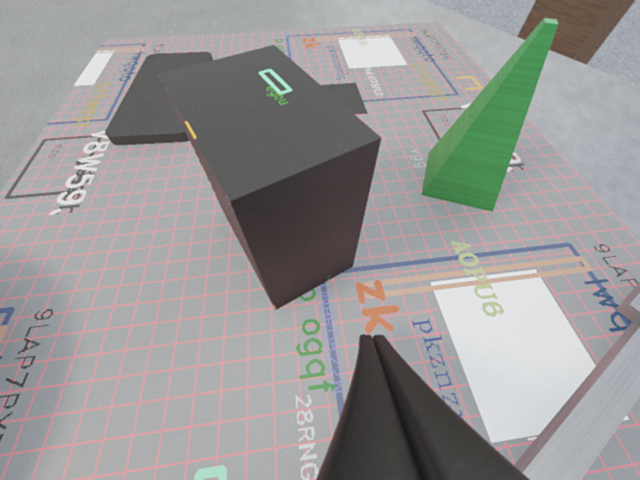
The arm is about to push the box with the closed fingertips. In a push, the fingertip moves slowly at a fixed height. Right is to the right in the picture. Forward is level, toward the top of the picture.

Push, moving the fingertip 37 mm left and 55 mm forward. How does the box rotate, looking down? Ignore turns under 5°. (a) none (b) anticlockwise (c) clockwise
a
